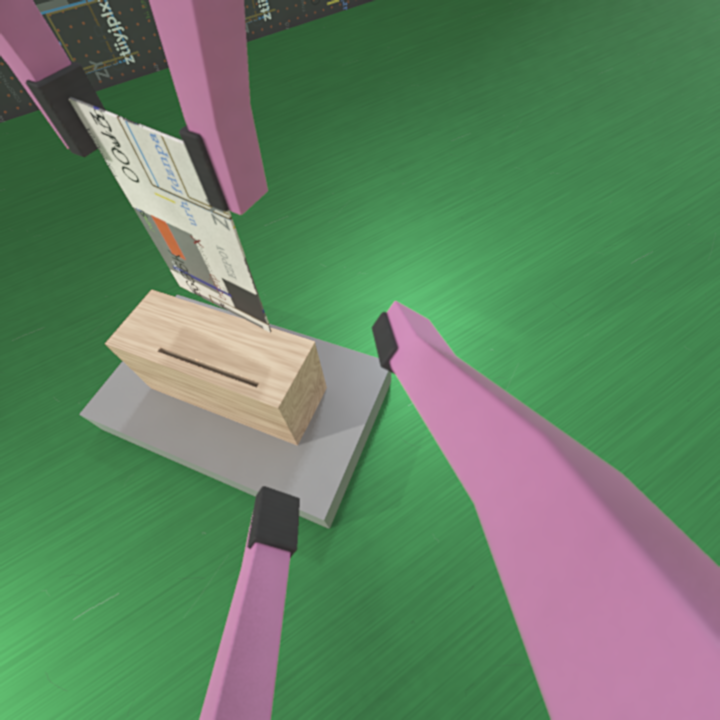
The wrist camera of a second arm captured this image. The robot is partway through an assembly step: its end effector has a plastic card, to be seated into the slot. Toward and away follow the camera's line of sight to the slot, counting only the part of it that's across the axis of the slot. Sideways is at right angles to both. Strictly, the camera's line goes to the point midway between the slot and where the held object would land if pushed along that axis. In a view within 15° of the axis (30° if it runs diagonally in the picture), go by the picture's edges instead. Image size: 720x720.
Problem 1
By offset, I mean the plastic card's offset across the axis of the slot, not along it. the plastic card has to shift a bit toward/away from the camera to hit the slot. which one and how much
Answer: toward, 12.6 mm
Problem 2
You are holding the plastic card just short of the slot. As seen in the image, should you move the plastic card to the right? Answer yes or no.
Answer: No
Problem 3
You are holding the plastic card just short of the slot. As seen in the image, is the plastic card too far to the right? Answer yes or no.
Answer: Yes
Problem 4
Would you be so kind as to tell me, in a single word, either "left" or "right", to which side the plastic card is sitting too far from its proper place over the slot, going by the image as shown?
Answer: right
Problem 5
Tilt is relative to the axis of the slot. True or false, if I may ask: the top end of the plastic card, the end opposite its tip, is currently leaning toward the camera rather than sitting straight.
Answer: True
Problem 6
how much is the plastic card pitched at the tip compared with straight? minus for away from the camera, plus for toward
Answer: -3°
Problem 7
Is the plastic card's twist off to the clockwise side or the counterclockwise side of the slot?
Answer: clockwise
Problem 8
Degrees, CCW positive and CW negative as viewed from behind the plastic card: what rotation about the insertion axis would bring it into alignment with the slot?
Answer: 8°
